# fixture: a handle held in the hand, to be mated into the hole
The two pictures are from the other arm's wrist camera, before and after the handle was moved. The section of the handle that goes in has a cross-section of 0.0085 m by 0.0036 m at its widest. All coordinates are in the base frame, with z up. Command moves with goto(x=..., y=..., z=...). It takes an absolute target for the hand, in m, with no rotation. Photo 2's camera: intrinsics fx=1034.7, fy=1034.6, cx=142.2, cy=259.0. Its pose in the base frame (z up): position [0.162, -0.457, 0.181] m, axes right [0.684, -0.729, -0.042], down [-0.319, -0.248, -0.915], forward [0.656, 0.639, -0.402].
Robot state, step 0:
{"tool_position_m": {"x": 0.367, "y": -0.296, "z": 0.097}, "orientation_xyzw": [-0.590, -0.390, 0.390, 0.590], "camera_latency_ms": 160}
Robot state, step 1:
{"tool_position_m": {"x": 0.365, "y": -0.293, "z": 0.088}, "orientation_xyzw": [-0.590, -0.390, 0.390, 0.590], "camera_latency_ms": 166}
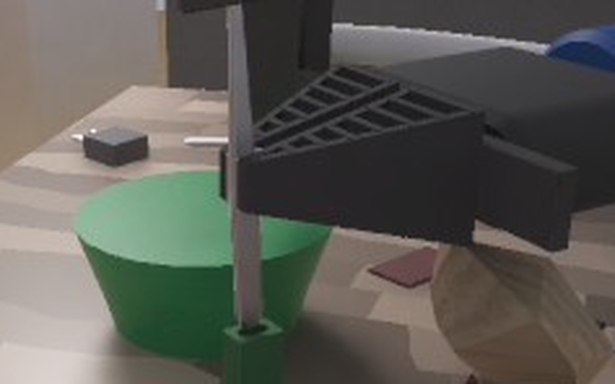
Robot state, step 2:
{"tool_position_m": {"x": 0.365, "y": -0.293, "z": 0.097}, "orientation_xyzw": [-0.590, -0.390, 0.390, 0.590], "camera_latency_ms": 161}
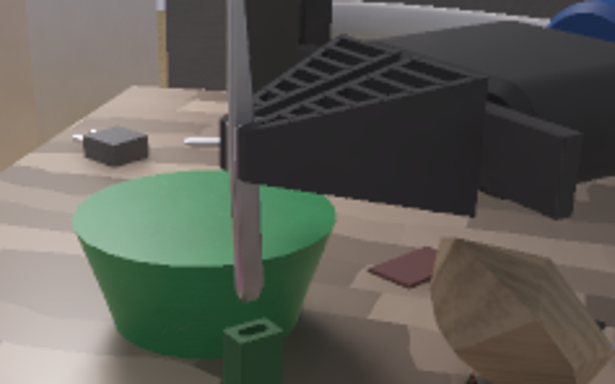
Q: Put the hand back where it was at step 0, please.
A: goto(x=0.367, y=-0.296, z=0.097)
